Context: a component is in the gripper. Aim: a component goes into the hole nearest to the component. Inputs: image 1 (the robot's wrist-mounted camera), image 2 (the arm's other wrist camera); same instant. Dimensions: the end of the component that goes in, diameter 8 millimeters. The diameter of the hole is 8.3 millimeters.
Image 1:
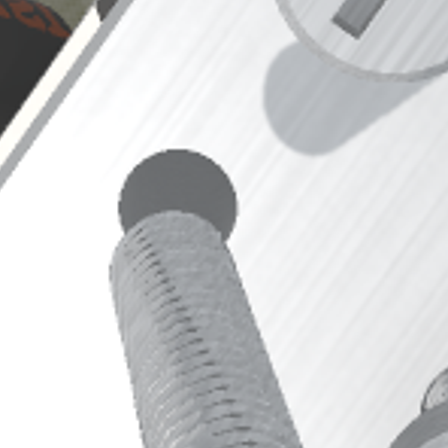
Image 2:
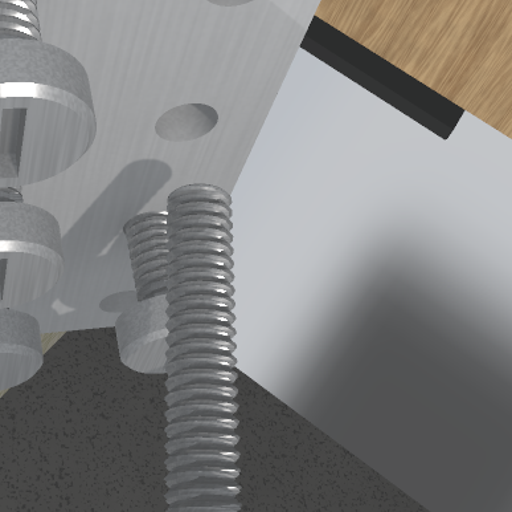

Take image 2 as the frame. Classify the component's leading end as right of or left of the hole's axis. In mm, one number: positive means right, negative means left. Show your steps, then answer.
Tip at [199, 197], hole at [186, 123]
Gap along the axis ≈ 11.3 mm
Pushed straight in, it lands at [181, 122]
Its miss has a component of 5.2 px left
Scale that way ≈ 7.81 px/mm
Offset = 5.2 / 7.81 = 0.7 mm
Answer: -0.7

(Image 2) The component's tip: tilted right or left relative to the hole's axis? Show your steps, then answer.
Tip at [199, 197]
30 mm back along its center line: [202, 456]
If it were straight, that would be at [258, 447]
The difference has a component of 57.4 px left
At about 9.72 px/mm, that's 57.4 / 9.72 = 5.9 mm
Its rear end leans asin(5.9 / 30) = 11° that way, so its tip points right
Answer: Right

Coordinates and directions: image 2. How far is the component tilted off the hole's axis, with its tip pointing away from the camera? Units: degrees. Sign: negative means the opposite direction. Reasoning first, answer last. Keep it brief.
If it were straight, the component would be seen about 61° from end-on
It's seen about 62° from end-on
Its rear end leans 62 - 61 = 1° away from the camera, so its tip points toward the camera
Answer: -1
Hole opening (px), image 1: [177, 208]
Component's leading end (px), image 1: [170, 267]
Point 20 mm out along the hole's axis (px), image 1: [146, 308]
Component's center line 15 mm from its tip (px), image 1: [196, 360]
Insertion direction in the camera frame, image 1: [-0.02, -0.06, 1.00]
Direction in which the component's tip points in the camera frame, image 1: [-0.21, -0.09, 0.97]
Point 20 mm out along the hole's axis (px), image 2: [220, 262]
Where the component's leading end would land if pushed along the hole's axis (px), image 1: [186, 214]
